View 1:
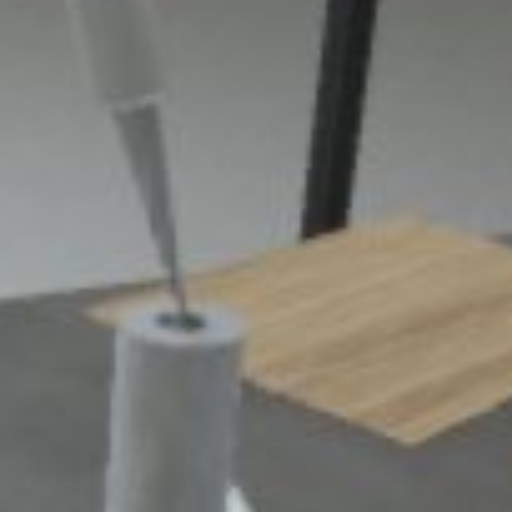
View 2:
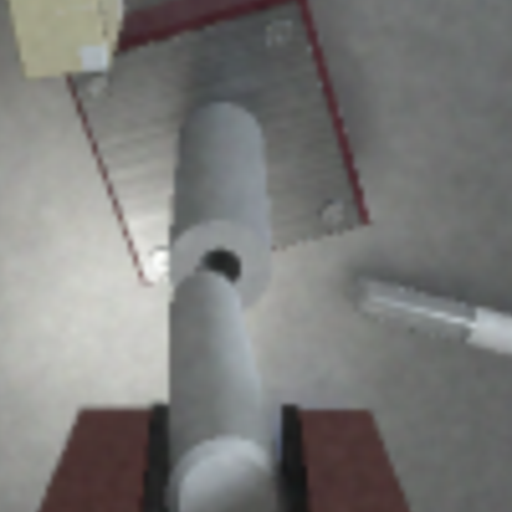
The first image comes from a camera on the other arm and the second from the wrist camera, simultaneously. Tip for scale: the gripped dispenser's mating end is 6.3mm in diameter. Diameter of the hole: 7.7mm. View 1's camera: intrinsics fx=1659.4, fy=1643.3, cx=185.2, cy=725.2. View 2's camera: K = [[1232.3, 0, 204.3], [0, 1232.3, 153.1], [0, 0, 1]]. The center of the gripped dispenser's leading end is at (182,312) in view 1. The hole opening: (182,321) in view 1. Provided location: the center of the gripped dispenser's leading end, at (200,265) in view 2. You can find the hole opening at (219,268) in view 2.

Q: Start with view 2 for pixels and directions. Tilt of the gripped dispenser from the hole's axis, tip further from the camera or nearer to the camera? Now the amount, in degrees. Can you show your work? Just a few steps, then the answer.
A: Tip at (200,265)
50 mm back along its center line: (208,333)
If it were straight, that would be at (194,439)
The difference has a component of 95.9 px nearer to the camera
At about 6.36 px/mm, that's 95.9 / 6.36 = 15.1 mm
Its back end leans asin(15.1 / 50) = 18° that way, so its tip points further from the camera
Answer: Further, 18°
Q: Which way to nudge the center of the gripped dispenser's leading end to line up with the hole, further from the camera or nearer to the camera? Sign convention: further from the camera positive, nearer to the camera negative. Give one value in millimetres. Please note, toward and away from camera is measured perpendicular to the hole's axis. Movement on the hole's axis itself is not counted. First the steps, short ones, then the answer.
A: View 2: tip at (200,265), hole at (219,268)
View 1: tip at (182,312), hole at (182,321)
Let g be the gap along the axis, d the offset away from view 2's camera, and s the offset to the right in view 2
s ≈ -3.4 mm
In view 2 it looks -0.5 mm out along the axis: 0.47 g + 0.88 d + 0.01 s = -0.5
In view 1 it looks 1.3 mm out along the axis: 0.94 g + 0.18 d + 0.3 s = 1.3
Solving: g = 2.9 mm, d = -2.1 mm
Answer: 2.1
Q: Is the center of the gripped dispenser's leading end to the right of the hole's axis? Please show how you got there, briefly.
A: Tip at (200,265), hole at (219,268)
Gap along the axis ≈ 2.9 mm
Pushed straight in, it lands at (200,257)
Its miss has a component of 19.6 px to the left
Scale that way ≈ 5.71 px/mm
Offset = 19.6 / 5.71 = 3.4 mm
Answer: No
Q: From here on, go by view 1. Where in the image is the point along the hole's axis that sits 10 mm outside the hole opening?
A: (187,254)
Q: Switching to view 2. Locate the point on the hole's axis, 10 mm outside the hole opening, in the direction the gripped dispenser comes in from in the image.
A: (219,296)
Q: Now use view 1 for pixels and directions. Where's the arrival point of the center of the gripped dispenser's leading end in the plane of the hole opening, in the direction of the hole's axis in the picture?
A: (181,331)
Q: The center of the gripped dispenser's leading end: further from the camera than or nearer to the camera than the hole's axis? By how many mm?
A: Nearer, 4.0 mm
